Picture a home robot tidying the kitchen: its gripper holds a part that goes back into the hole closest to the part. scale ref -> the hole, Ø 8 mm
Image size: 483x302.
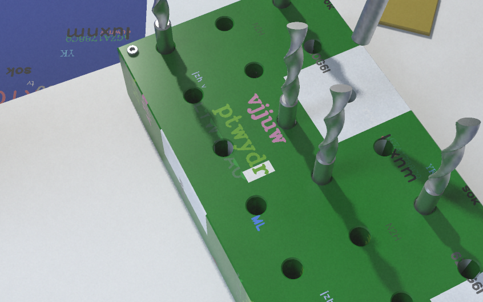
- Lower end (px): (359, 41)
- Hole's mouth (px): (347, 94)
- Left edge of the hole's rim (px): (337, 92)
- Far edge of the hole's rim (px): (348, 87)
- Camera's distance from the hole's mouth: 30.5 cm
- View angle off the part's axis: 60°
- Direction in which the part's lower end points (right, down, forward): [-0.22, 0.69, 0.69]
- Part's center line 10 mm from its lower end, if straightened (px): (363, 23)
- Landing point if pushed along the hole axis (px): (347, 94)

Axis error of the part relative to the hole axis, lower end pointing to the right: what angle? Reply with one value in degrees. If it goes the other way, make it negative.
-9

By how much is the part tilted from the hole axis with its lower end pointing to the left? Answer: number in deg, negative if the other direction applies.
9

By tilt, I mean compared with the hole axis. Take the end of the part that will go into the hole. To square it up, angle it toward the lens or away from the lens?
Away from the lens

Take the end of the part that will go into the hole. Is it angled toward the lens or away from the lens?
Toward the lens
